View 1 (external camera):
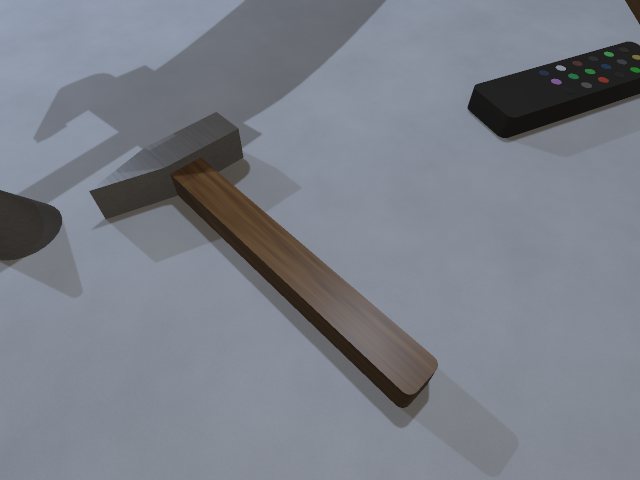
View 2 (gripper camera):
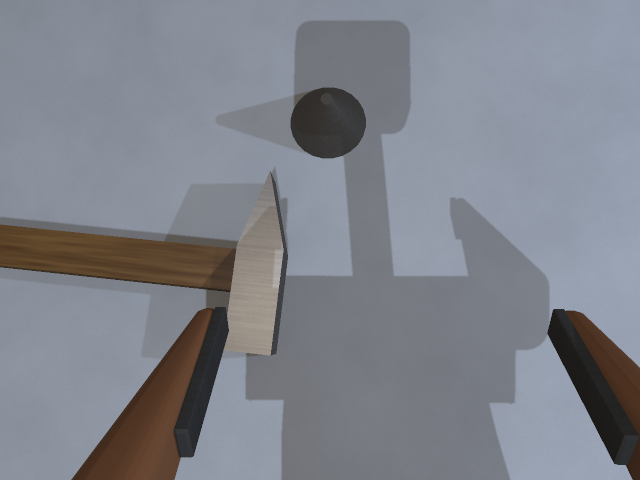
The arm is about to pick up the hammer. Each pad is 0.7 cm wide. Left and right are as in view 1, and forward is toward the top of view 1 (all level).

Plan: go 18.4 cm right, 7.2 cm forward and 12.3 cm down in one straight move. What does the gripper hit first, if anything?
Nothing
